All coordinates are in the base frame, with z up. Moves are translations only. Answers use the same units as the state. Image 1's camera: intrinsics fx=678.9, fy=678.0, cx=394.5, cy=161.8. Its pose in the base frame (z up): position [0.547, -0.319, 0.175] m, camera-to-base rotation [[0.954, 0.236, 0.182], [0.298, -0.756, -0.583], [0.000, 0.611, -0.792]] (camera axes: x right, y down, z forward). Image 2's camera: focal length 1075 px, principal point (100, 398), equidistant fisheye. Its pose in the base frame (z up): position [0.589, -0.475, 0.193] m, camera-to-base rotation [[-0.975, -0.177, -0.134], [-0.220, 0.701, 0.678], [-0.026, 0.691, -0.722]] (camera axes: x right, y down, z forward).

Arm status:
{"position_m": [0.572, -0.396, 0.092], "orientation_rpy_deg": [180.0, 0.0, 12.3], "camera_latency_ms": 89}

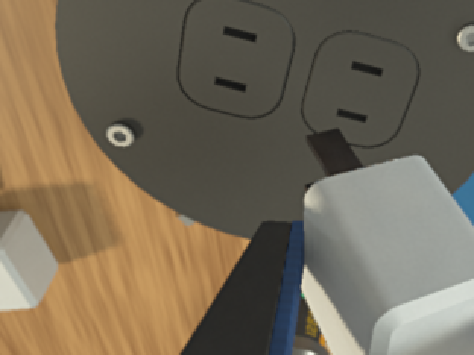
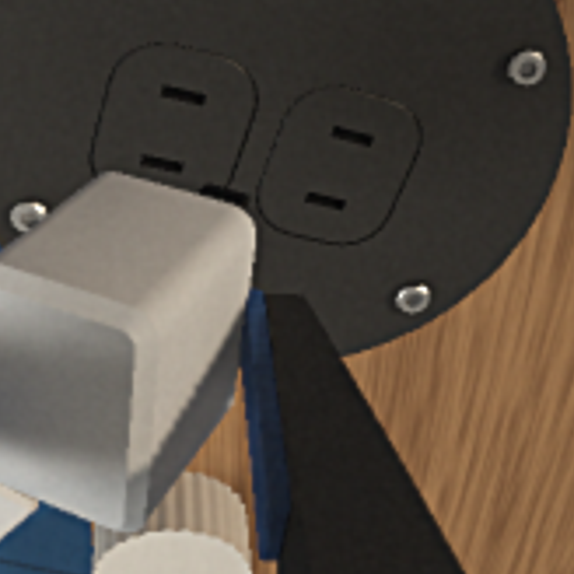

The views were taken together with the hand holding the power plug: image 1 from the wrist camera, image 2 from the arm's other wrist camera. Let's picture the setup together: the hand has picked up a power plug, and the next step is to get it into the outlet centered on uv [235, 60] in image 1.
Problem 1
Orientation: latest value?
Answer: [180.0, 0.0, 12.3]

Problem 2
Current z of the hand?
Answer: 0.092 m

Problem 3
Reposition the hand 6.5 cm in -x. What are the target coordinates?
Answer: [0.507, -0.396, 0.092]
